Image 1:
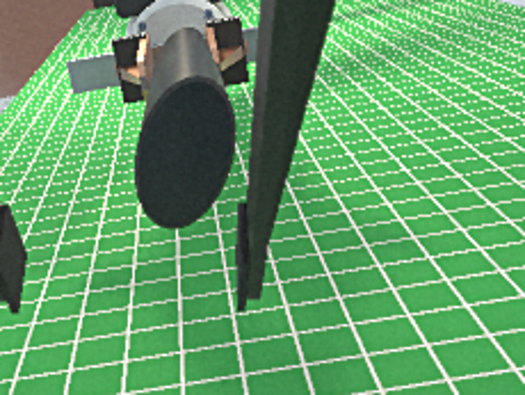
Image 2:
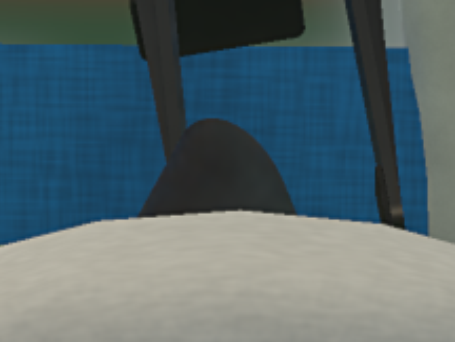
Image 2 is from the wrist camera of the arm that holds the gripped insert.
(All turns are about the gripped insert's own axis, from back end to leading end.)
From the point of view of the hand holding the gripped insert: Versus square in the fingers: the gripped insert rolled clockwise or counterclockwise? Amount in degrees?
counterclockwise, 25°

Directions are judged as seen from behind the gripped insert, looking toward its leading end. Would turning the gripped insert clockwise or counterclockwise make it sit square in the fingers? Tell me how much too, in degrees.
clockwise, 25°

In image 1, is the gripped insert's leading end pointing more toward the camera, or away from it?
toward
